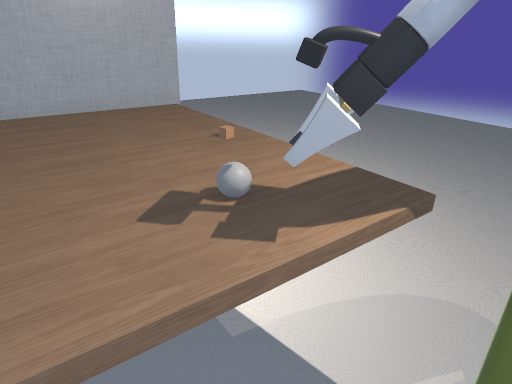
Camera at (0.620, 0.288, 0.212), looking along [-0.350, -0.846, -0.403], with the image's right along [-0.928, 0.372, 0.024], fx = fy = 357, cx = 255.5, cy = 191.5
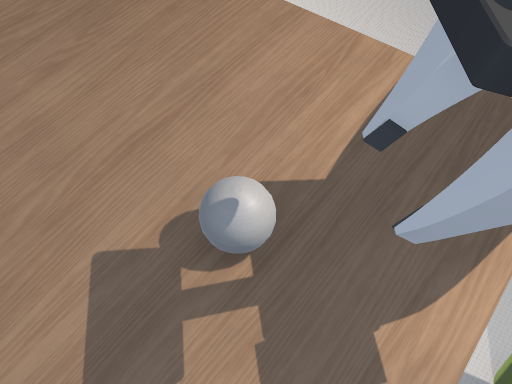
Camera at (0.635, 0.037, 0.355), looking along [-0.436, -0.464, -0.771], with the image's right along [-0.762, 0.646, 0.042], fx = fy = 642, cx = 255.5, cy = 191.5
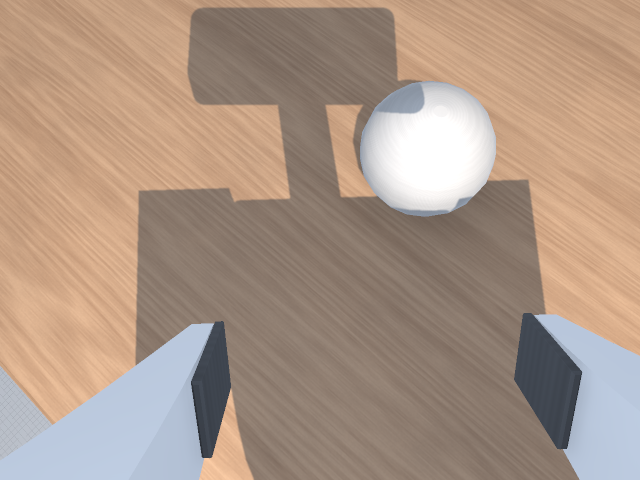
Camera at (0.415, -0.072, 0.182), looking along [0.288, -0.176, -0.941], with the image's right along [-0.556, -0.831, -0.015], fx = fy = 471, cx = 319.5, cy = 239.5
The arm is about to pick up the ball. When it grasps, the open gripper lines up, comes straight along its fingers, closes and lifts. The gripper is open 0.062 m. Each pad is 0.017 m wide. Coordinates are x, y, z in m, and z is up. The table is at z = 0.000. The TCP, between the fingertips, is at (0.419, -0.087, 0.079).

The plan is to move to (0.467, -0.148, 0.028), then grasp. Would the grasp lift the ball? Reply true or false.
true

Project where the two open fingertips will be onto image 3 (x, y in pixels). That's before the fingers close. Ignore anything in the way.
(335, 163) and (503, 158)
